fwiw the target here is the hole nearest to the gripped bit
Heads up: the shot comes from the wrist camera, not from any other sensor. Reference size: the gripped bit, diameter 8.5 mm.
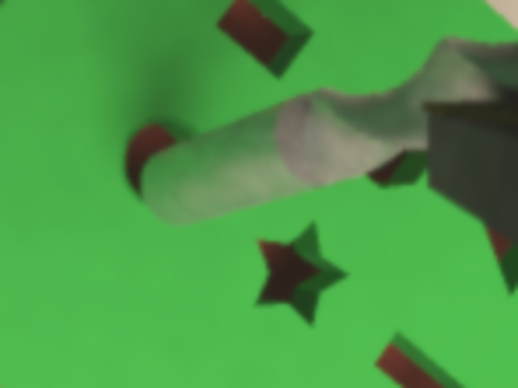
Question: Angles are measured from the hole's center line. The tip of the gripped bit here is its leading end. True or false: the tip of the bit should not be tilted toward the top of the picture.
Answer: False
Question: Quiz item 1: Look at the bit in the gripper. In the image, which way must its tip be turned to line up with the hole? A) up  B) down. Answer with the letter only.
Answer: A
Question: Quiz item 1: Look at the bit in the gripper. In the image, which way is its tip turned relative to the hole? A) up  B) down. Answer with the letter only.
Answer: B
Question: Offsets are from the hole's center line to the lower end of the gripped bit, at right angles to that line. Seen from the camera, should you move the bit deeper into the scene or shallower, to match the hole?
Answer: Deeper
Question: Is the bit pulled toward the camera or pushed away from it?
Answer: pulled
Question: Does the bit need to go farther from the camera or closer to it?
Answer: Farther from the camera, by 1.9 mm.
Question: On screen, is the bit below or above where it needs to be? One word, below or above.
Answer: below
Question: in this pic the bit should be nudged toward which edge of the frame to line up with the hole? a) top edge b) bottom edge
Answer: a
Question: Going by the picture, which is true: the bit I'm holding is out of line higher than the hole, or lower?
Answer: lower
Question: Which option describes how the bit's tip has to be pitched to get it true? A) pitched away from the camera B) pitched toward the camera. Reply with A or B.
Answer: A
